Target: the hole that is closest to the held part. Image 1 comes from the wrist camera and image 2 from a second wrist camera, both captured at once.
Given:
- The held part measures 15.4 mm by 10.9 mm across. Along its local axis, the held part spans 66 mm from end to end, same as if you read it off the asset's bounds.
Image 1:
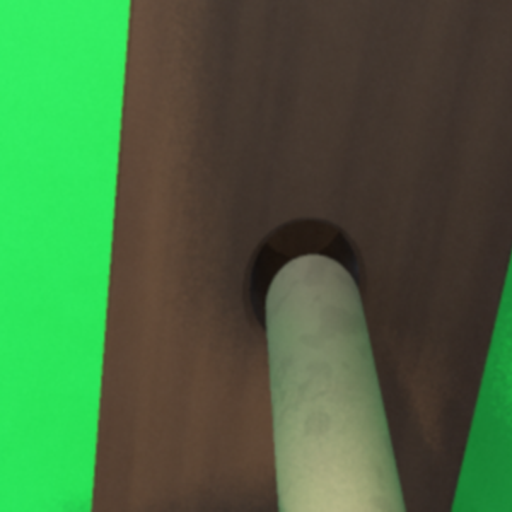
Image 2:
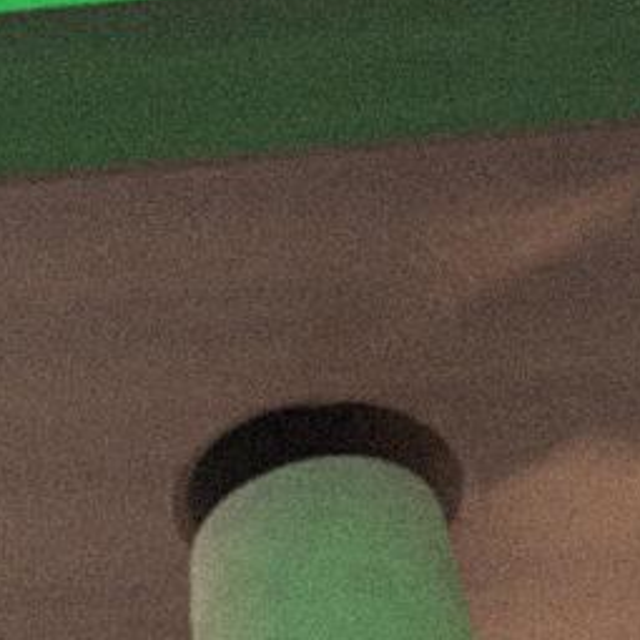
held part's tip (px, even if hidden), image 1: (313, 307)
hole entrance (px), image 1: (304, 288)
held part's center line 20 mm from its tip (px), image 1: (329, 428)
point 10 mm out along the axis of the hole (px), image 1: (305, 336)
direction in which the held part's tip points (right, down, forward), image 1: [-0.05, -0.41, 0.91]
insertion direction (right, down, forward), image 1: [0.01, -0.36, 0.93]
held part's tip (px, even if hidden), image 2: (315, 535)
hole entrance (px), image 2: (325, 500)
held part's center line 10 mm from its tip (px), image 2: (328, 627)
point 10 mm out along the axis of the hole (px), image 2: (332, 595)
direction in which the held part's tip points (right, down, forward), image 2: [-0.02, -0.27, 0.96]
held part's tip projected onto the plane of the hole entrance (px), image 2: (312, 489)
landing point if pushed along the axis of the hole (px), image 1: (312, 284)
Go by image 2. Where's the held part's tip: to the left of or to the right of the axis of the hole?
left
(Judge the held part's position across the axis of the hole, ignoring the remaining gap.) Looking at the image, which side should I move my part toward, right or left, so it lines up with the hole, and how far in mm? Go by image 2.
Right, 1 mm
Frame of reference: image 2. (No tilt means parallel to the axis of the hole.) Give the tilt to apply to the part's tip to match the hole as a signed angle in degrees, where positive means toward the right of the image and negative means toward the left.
+2°
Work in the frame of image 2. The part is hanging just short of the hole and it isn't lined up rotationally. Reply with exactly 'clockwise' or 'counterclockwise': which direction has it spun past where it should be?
counterclockwise
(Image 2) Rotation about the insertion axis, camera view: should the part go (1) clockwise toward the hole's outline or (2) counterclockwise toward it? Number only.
1
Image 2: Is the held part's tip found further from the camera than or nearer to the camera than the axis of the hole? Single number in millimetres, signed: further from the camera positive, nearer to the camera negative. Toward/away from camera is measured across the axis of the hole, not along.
-1
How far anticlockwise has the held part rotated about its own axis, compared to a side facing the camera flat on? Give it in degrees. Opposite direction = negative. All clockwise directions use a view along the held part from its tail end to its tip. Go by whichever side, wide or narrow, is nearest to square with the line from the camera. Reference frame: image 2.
10
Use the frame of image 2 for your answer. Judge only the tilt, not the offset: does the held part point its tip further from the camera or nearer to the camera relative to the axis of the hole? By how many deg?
4 degrees further
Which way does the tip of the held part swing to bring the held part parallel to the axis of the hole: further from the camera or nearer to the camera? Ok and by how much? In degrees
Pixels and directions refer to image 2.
4 degrees nearer
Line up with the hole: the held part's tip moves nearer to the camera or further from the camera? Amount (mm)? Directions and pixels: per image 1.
1 mm further
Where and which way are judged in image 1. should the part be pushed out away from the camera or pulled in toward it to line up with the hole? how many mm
pushed out away from the camera, 1 mm
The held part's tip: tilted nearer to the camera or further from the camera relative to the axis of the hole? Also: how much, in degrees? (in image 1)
3 degrees nearer
